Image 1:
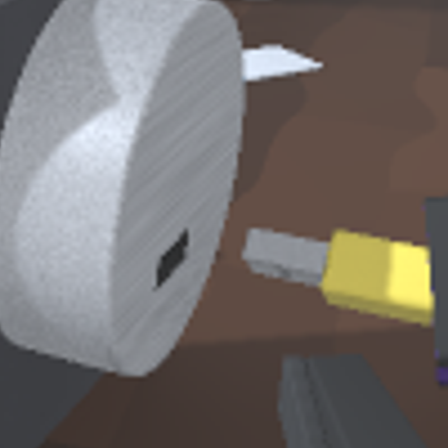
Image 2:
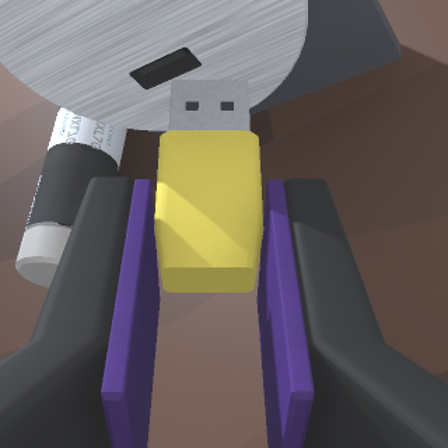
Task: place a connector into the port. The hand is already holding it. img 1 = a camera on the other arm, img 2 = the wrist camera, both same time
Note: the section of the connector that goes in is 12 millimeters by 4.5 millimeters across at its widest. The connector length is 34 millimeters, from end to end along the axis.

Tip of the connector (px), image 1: (250, 249)
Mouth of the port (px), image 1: (172, 258)
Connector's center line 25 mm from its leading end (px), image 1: (417, 285)
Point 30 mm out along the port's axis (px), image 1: (376, 308)
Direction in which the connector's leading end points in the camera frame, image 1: [-0.91, -0.19, 0.36]
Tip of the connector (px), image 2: (209, 88)
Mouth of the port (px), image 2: (164, 69)
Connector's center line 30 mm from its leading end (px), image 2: (208, 255)
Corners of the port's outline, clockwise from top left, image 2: (127, 73), (185, 46), (203, 65), (146, 90)
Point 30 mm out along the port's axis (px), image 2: (146, 218)
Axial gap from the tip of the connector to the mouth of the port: 9 mm
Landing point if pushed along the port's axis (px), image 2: (212, 49)
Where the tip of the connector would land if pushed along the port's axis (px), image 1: (194, 236)
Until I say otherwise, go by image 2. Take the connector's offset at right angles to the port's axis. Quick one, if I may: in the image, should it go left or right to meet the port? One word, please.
left
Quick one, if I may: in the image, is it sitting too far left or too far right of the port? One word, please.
right
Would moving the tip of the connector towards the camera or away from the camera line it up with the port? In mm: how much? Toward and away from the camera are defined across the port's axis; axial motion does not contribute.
Away, 6 mm
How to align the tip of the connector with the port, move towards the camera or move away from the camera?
Away
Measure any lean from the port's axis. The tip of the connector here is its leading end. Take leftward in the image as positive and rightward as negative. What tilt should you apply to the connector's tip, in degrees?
-3°
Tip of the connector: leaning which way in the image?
Left
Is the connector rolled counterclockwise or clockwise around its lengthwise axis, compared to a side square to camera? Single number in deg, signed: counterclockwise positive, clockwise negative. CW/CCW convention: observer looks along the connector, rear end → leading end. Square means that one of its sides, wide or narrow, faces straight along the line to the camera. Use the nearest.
0
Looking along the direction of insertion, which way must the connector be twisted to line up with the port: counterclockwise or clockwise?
counterclockwise
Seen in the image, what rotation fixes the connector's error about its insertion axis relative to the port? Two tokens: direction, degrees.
anticlockwise 34
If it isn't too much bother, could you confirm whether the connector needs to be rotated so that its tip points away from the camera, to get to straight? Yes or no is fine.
No
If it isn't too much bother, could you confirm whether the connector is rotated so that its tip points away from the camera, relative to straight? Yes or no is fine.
Yes
